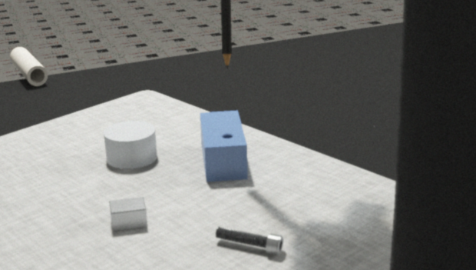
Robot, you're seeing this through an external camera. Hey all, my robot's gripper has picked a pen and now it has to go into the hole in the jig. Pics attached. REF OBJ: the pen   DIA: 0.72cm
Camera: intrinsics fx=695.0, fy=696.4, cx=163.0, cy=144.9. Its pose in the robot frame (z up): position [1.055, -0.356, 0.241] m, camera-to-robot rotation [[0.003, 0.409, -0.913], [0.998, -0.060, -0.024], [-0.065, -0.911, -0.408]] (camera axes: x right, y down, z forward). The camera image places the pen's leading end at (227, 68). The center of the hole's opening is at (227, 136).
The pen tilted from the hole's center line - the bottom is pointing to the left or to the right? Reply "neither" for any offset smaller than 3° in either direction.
neither
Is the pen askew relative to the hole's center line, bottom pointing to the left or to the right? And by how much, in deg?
0°
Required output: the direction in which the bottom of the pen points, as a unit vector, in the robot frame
[0.10, -0.01, -1.00]
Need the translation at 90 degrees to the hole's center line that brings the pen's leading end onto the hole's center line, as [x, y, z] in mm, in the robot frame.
[1.0, -1.5, 0.0]
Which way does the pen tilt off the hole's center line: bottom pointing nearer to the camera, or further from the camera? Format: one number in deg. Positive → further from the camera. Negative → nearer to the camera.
-6
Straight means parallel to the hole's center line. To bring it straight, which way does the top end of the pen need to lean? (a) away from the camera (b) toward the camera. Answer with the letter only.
b
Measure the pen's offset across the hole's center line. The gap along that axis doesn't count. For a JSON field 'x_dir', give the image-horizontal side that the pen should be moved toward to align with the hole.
left
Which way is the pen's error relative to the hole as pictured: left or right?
Right
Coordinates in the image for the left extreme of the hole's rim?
(222, 136)
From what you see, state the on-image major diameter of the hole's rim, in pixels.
10
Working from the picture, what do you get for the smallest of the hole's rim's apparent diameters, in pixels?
4
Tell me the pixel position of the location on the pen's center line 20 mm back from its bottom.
(226, 41)
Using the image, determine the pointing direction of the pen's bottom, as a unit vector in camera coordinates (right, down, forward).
[0.05, 0.95, 0.32]
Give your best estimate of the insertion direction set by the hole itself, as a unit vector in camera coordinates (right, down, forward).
[0.06, 0.91, 0.41]
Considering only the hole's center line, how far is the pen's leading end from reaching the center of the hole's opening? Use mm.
53 mm
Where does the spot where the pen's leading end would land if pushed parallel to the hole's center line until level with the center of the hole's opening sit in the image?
(229, 135)
